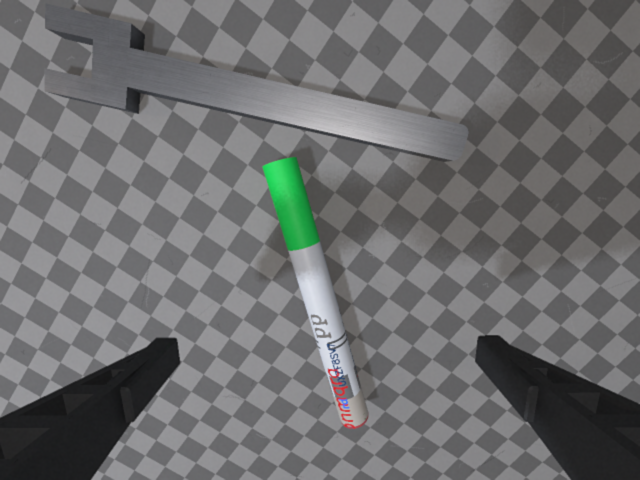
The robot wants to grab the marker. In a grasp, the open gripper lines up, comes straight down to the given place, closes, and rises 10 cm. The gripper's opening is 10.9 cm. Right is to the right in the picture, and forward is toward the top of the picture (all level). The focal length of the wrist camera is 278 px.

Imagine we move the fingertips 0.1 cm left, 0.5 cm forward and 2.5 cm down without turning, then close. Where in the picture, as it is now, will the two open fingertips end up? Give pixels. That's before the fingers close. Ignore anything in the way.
(204, 308) and (444, 306)

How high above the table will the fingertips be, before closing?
2.2 cm

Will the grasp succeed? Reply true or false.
false

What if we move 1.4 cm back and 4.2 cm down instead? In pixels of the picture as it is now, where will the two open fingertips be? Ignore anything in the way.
(222, 326) and (429, 324)

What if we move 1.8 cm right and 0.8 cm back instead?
(227, 369) and (521, 367)

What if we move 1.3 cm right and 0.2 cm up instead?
(211, 354) and (514, 352)

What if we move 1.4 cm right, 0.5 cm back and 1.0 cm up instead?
(207, 381) and (531, 379)

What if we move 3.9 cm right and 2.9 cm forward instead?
(280, 277) and (598, 274)

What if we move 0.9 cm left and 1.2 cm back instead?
(160, 378) and (448, 377)

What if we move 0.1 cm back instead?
(179, 352) and (475, 350)
